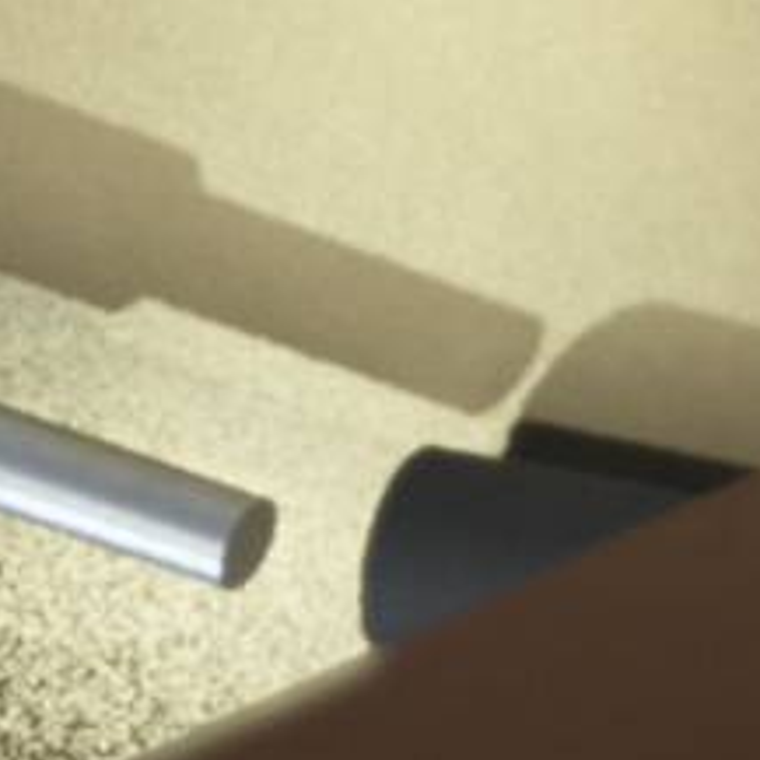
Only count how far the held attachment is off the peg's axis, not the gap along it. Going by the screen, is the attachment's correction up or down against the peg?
The correction is down on the screen.

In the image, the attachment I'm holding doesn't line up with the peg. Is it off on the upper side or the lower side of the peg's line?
upper

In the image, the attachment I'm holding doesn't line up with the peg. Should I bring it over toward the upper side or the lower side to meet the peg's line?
lower

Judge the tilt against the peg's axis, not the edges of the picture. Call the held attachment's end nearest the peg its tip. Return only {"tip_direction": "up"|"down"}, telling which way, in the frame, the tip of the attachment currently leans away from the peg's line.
{"tip_direction": "down"}

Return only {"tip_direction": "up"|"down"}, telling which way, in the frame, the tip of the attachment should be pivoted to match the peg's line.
{"tip_direction": "up"}

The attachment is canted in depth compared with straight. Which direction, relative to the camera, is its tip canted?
Away from the camera

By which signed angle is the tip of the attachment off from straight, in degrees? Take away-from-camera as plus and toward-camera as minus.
+3°

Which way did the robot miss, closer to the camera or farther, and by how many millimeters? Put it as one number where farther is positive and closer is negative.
+1.9 mm

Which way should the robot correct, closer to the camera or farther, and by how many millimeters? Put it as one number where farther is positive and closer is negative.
-1.9 mm
